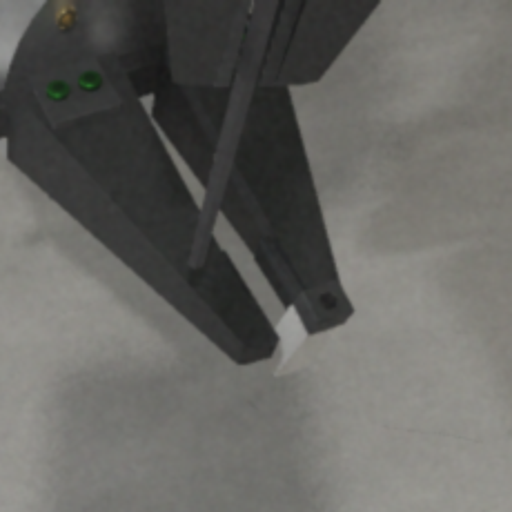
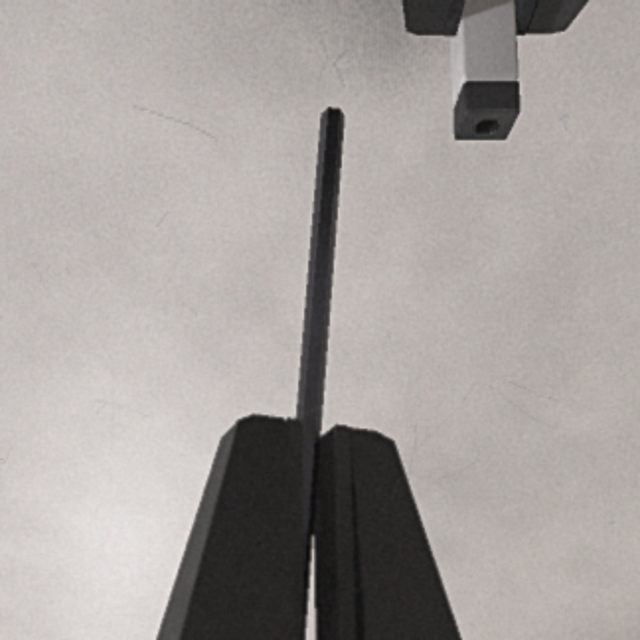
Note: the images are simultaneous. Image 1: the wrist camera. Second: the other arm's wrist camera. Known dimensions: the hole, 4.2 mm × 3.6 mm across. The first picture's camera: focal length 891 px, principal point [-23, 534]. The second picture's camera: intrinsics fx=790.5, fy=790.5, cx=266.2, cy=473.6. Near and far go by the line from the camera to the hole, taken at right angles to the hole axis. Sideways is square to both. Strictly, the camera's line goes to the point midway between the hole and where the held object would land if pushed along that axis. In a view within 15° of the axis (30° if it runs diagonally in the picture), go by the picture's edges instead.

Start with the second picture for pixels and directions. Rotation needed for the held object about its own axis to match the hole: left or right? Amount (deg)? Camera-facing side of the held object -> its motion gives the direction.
Can't tell exactly from this view: probably between 22° left and 10° right. A closer look or another angle would help.
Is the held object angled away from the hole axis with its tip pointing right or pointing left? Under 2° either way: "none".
right
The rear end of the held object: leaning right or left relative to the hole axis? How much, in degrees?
left, 4°
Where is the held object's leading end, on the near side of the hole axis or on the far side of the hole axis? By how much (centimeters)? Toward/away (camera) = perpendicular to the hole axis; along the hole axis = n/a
near side, 1.74 cm
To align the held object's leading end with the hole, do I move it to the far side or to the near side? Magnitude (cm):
far side, 1.74 cm
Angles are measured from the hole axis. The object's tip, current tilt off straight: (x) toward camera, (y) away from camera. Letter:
y
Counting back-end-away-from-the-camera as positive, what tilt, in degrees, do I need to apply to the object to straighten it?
4 degrees
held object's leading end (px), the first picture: [195, 262]
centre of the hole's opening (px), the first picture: [328, 300]
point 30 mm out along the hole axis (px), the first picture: [402, 205]
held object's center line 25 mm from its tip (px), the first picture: [219, 172]
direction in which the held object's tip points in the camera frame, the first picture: [0.08, 0.28, 0.96]
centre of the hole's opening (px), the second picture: [486, 127]
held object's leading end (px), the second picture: [333, 113]
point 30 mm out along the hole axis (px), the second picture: [495, 315]
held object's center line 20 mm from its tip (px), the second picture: [322, 248]
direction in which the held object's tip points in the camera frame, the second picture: [0.09, -0.97, 0.22]
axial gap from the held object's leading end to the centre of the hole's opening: 0.64 cm
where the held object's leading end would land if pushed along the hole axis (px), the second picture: [332, 70]
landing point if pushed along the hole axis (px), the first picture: [187, 280]
